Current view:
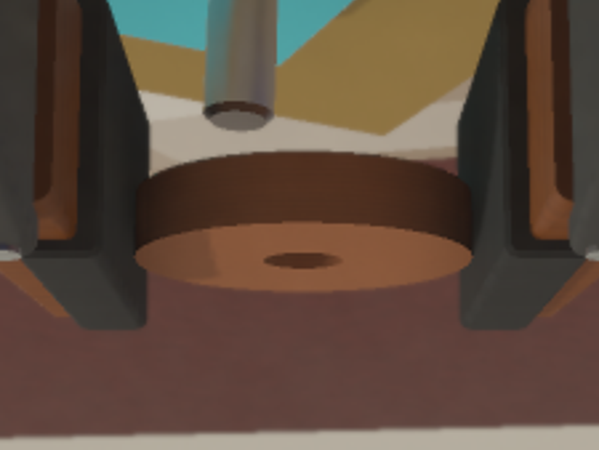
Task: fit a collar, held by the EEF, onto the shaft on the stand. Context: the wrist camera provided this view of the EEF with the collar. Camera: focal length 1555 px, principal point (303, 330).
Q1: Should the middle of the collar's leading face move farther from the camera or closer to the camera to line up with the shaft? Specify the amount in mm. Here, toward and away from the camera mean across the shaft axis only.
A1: Closer, 1 mm
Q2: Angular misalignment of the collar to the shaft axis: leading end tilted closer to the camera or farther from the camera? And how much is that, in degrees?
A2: Closer, 4 degrees
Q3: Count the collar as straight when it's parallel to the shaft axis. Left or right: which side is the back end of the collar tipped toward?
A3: Right
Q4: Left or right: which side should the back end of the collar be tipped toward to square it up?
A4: Left
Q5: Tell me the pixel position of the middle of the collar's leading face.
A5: (303, 195)
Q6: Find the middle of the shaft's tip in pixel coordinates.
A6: (238, 121)
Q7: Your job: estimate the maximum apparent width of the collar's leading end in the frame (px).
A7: 333 px
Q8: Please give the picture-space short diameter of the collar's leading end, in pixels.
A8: 82 px
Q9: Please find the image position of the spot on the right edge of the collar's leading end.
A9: (469, 196)
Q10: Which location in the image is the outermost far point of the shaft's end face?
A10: (238, 131)
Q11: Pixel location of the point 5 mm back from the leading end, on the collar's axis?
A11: (303, 242)
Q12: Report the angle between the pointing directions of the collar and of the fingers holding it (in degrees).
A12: 90 degrees
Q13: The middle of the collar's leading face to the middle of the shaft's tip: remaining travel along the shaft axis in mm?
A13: 7 mm
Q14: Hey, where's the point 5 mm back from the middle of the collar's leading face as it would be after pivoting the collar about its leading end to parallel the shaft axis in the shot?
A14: (302, 242)
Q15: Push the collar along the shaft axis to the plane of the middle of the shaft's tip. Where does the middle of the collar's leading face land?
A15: (305, 126)
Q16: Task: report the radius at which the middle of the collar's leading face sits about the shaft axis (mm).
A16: 7 mm
